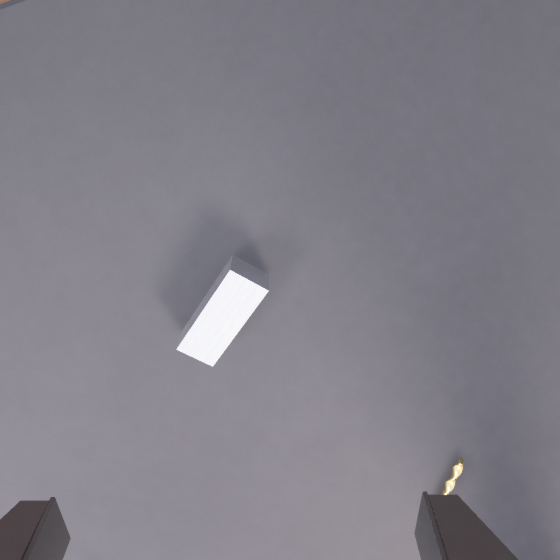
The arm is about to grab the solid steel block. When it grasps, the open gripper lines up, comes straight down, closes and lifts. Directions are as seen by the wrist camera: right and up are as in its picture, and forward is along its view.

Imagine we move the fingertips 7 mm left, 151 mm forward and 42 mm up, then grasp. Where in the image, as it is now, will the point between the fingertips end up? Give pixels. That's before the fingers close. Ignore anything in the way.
(249, 297)

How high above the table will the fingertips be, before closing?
7 mm

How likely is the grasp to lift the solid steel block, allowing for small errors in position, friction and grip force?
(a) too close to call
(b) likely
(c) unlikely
b

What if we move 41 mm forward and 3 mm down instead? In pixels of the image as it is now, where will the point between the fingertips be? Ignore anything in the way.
(251, 460)

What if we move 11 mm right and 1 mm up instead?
(292, 509)

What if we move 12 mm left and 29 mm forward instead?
(204, 464)

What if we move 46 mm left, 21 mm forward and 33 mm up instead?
(69, 348)

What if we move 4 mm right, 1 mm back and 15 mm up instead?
(257, 449)

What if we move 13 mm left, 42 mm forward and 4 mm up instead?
(208, 435)

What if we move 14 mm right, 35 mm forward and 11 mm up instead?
(298, 417)
